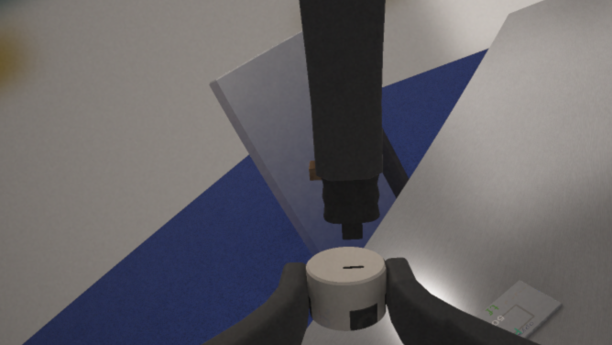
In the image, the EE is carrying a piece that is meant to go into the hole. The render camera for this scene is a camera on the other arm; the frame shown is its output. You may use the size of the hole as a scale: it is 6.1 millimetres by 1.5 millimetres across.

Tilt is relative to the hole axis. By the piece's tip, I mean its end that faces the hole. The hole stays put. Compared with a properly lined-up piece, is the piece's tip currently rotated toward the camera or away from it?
The tip is rotated 7° away from the camera.

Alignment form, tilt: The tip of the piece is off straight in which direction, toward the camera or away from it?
The tip is off straight by 7° away from the camera.

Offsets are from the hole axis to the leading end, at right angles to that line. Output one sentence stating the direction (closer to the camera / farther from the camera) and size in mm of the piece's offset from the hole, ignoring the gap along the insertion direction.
The piece is 2.1 mm closer to the camera.
